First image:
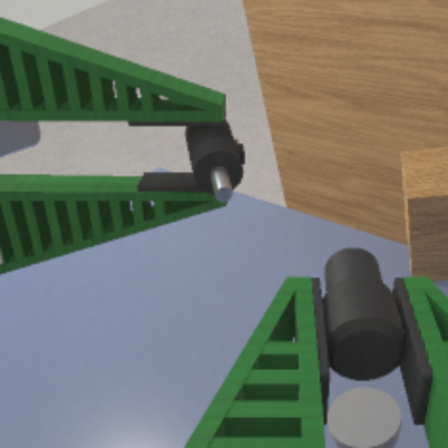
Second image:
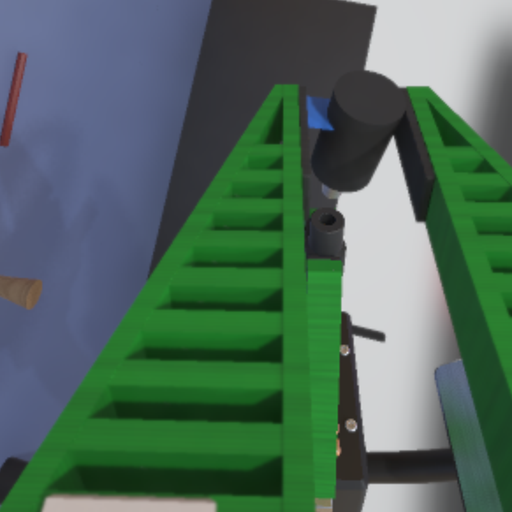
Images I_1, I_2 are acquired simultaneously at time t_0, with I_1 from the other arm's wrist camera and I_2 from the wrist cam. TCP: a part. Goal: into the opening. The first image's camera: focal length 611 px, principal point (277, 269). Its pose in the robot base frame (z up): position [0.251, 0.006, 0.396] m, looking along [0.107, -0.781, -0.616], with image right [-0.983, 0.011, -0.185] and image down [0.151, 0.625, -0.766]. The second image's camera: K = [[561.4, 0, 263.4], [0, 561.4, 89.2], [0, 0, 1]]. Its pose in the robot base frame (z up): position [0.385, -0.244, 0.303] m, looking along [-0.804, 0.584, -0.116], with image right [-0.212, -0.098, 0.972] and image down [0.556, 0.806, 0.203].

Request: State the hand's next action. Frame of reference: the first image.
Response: Swing the part's back end 13° to the right and 8° further from the camera, pivoting on its leading end. Shift the part 31.6 mm to the right and 4.0 mm nearer to the camera. Then push it straight in.
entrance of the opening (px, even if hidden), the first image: (351, 270)
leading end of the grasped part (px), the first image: (224, 194)
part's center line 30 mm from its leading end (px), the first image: (210, 142)
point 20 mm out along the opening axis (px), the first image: (343, 226)
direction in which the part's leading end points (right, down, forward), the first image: [0.21, 0.64, -0.74]
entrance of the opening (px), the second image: (327, 219)
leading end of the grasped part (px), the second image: (331, 190)
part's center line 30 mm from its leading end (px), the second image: (362, 114)
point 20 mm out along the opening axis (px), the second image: (331, 176)
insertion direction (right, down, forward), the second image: [0.01, 0.82, 0.57]
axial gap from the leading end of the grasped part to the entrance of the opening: 45.1 mm
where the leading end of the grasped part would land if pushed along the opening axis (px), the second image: (322, 299)
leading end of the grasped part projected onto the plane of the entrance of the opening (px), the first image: (207, 283)

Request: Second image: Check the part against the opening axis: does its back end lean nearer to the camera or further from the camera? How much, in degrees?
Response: nearer, 11°

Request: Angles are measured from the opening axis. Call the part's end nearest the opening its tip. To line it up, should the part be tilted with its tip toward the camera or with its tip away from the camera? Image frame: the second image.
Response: Tilt it 11° with its tip toward the camera.
